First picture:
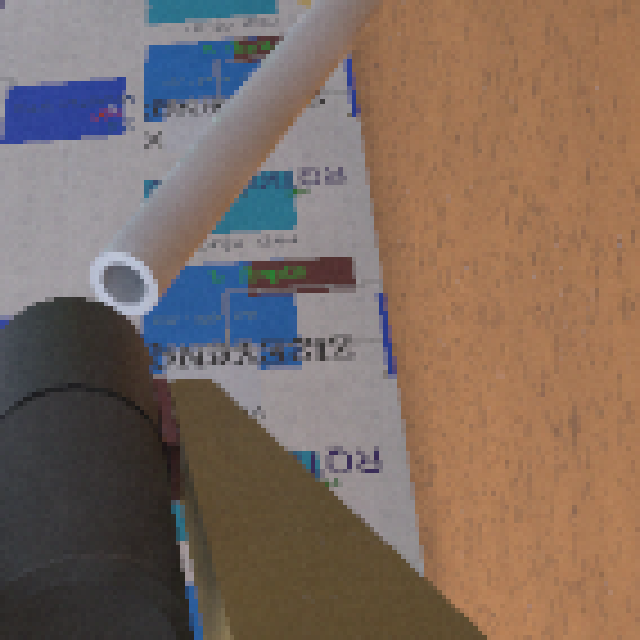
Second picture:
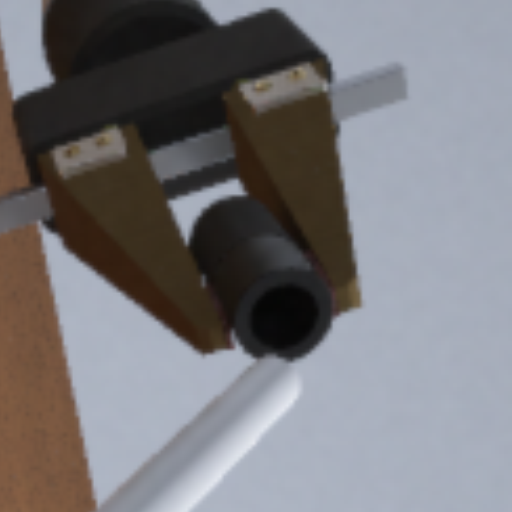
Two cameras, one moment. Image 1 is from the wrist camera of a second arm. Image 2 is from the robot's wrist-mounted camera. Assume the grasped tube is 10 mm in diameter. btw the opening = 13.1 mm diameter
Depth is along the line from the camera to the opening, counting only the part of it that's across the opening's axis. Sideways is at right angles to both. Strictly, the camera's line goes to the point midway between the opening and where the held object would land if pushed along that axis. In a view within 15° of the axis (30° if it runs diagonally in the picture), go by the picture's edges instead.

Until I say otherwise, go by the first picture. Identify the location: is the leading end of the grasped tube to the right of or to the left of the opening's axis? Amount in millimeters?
right, 7.8 mm

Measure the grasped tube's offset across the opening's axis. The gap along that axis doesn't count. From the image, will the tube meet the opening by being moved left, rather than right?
Yes

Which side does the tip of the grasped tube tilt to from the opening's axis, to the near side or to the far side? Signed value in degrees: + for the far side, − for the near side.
9

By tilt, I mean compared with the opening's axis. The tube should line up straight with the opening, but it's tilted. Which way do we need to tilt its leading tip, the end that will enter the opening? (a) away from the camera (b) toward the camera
b

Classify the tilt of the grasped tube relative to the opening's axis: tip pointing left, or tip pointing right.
left

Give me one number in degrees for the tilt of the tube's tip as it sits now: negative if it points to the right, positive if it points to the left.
+29°

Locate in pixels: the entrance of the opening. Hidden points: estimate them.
(68, 369)

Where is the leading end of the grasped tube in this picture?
(123, 284)

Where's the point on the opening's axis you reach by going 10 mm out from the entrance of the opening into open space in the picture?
(66, 332)

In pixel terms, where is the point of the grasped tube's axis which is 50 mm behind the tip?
(261, 113)

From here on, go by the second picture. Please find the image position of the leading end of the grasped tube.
(272, 383)

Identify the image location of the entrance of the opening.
(283, 317)

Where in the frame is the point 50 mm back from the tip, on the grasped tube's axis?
(164, 489)

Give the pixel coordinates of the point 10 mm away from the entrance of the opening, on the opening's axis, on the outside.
(295, 334)

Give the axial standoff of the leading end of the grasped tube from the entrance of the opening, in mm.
25.4 mm

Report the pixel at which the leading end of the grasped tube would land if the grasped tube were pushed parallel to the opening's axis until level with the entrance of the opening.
(244, 334)

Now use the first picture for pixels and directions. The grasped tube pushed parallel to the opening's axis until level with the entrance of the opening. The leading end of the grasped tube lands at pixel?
(135, 373)
